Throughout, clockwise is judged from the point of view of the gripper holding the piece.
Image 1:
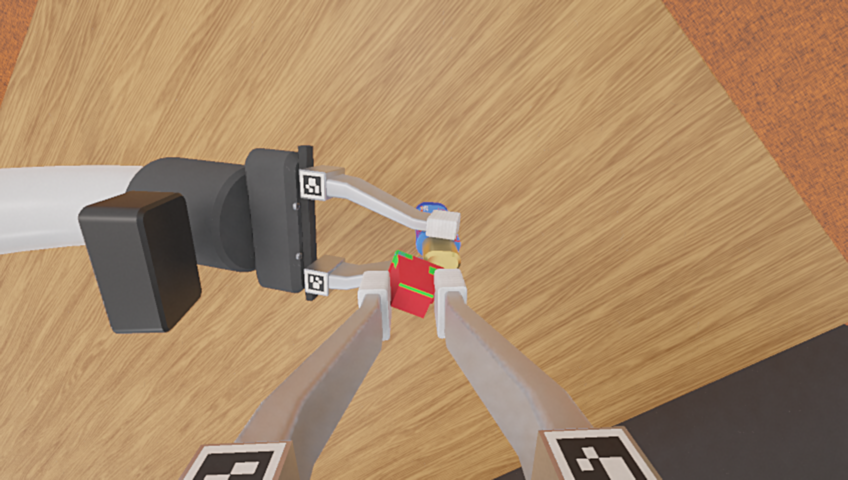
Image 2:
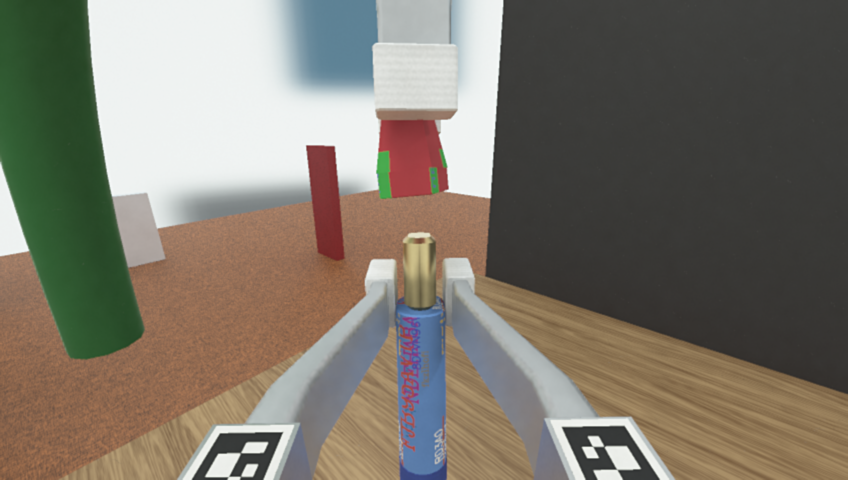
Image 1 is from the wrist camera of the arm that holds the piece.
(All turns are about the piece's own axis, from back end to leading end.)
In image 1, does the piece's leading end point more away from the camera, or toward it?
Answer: Away

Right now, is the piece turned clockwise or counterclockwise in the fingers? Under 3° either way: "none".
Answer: Clockwise

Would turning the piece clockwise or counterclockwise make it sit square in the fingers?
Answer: Counterclockwise
